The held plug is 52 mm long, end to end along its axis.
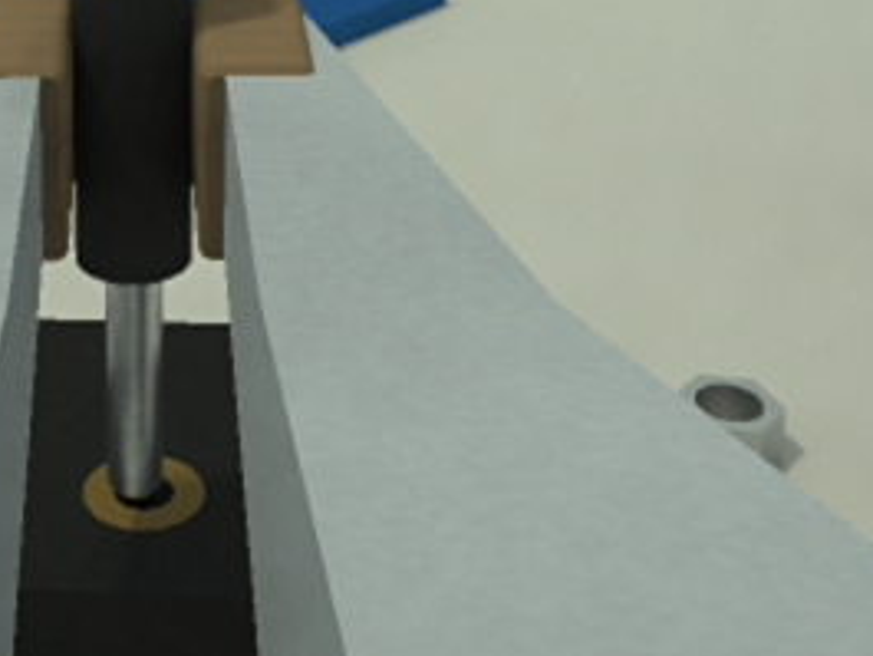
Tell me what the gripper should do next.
Move the held plug 0.6 mm right and 3.8 mm away from the camera. Then guide it straight in.
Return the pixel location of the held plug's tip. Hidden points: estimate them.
(135, 485)
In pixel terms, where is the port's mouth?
(143, 492)
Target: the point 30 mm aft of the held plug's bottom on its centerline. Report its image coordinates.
(132, 93)
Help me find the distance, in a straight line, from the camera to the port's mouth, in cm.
14.8 cm
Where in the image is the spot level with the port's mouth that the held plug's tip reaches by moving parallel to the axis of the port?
(135, 524)
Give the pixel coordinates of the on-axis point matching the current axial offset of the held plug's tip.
(143, 453)
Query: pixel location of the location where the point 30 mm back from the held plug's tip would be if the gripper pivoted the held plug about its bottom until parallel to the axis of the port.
(133, 92)
